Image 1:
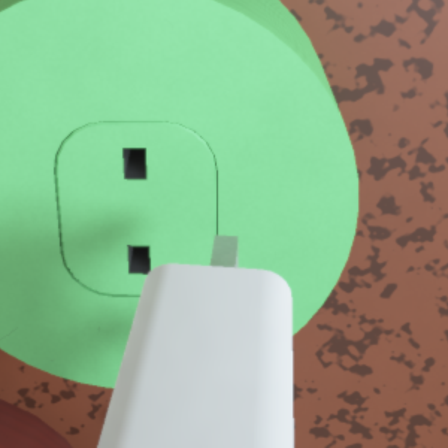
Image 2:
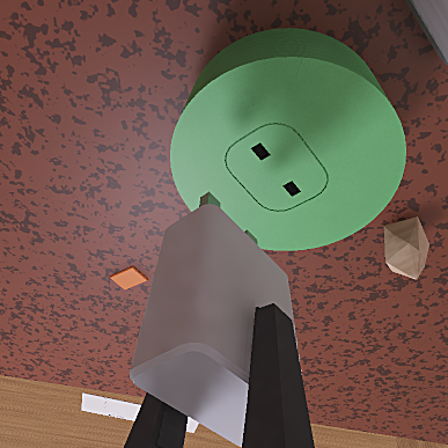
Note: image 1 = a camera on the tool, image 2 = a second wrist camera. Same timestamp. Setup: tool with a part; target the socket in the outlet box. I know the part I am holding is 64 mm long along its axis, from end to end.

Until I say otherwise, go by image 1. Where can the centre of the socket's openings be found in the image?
(137, 212)
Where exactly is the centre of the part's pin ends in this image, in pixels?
(226, 304)
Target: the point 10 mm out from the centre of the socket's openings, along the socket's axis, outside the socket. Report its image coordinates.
(132, 241)
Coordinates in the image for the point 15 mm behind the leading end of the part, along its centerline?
(220, 366)
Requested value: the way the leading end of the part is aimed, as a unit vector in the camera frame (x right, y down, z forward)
[0.15, -0.31, 0.94]
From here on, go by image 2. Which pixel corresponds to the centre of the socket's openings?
(276, 170)
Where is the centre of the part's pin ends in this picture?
(229, 218)
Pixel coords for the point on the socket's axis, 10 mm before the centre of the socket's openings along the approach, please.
(277, 186)
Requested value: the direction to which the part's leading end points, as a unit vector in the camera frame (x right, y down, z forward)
[0.01, -0.53, 0.85]
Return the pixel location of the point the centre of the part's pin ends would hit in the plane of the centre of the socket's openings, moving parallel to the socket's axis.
(234, 182)
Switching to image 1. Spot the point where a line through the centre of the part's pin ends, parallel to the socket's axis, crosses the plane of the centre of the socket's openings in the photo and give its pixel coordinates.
(224, 234)
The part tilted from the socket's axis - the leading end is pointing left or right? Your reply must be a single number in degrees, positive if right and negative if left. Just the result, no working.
5.3
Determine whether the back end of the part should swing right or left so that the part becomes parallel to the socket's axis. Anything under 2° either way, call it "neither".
Right
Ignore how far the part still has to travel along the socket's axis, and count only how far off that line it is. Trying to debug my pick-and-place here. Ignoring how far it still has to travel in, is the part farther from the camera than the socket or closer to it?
Farther
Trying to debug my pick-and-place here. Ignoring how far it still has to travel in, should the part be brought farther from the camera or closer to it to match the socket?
Closer
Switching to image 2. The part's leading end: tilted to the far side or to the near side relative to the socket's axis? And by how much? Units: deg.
3.2° to the far side
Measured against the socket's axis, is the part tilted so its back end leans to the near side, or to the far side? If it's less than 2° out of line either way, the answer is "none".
Near side
